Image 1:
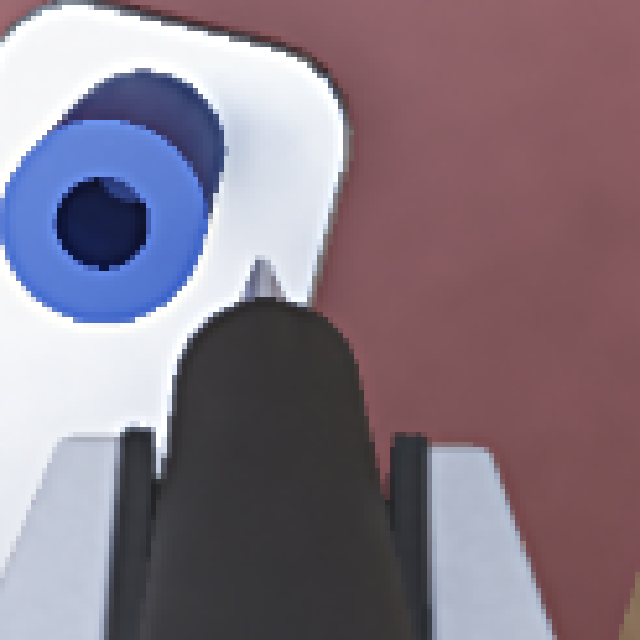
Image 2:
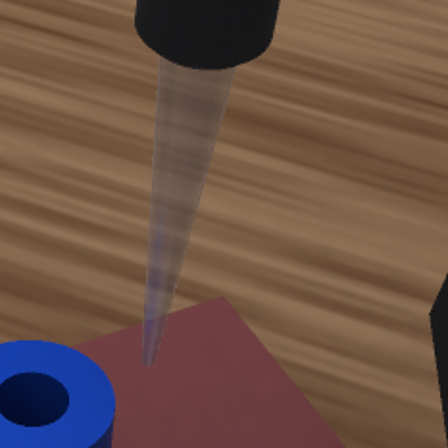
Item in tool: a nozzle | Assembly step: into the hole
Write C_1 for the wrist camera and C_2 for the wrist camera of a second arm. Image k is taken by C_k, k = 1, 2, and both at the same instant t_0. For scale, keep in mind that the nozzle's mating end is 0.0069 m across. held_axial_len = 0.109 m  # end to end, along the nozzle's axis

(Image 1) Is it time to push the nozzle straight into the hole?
Not yet. Shift the nozzle 12.4 mm left and 3.3 mm up in the image. Then guide it straight in.
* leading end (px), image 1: [261, 265]
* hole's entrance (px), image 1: [102, 223]
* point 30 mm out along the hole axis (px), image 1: [66, 288]
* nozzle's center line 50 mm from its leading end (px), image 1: [267, 428]
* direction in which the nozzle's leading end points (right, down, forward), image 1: [-0.01, -0.35, 0.94]
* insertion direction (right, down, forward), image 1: [0.01, -0.32, 0.95]
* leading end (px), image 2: [148, 360]
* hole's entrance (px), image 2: [32, 399]
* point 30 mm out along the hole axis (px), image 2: [43, 162]
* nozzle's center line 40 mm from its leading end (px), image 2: [202, 32]
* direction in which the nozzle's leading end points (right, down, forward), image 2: [-0.03, 0.68, 0.73]
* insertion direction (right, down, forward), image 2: [0.00, 0.69, 0.72]
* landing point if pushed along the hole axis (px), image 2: [148, 362]
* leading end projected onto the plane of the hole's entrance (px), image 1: [261, 265]
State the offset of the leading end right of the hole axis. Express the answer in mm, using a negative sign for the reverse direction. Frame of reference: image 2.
11.1
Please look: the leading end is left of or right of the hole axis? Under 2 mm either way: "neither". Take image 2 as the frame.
right
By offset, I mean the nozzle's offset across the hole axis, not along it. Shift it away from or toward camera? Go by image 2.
Toward
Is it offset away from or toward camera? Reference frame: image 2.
Away
